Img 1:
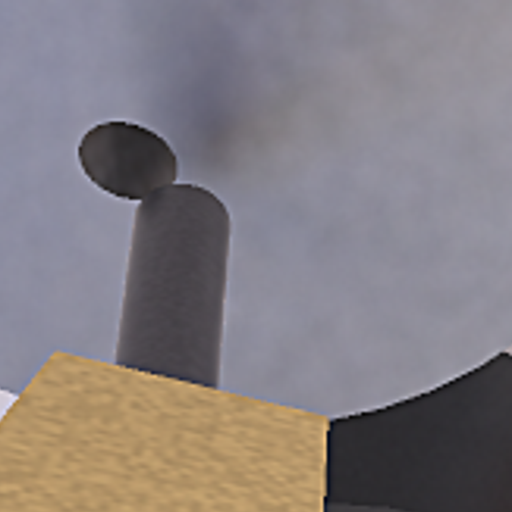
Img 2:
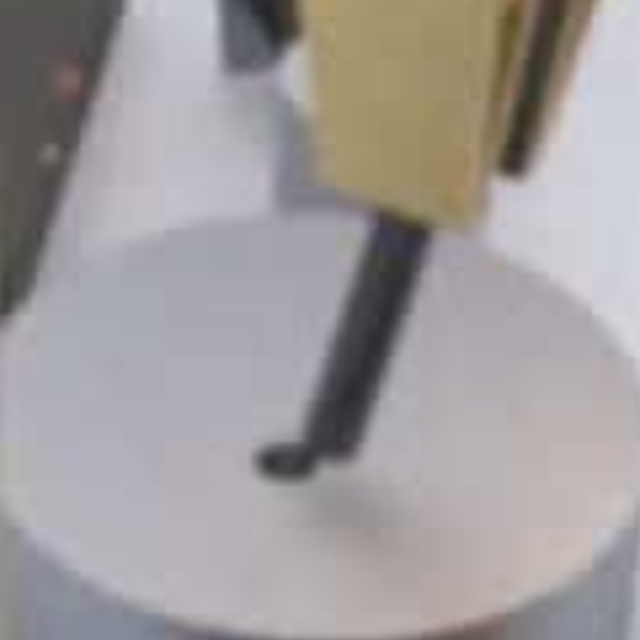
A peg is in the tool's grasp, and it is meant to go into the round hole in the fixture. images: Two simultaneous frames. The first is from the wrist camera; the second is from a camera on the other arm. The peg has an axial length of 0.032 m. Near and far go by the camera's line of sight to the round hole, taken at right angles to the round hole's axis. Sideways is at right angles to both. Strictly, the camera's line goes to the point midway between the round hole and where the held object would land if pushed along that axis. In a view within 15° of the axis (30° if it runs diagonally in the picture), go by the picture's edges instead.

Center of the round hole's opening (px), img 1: (128, 161)
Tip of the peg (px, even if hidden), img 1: (182, 219)
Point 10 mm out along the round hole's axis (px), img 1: (80, 277)
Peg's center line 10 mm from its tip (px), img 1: (172, 316)
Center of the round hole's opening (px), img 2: (286, 462)
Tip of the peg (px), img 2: (327, 449)
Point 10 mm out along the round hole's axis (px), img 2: (292, 362)
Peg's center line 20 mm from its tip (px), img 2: (401, 235)
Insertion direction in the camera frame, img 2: [-0.09, 0.85, 0.52]
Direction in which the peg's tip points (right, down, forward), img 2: [-0.30, 0.87, 0.39]
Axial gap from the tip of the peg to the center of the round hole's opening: 3.2 mm
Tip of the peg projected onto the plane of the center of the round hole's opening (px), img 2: (325, 480)
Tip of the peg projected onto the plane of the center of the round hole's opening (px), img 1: (196, 183)
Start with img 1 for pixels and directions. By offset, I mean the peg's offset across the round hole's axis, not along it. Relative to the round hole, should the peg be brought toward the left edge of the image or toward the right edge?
It should be brought toward the left edge.
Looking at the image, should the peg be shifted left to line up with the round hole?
Yes
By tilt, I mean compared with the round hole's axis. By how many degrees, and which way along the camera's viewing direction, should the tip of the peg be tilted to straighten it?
13° toward the camera
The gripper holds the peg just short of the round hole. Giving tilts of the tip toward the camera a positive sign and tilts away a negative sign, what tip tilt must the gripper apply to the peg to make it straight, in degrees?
+13°
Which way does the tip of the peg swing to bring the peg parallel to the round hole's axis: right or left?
Right
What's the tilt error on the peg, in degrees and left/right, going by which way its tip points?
7° left
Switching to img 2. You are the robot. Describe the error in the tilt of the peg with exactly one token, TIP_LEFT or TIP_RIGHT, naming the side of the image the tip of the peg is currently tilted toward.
TIP_LEFT
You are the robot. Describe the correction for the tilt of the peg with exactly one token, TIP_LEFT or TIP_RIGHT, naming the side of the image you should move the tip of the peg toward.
TIP_RIGHT
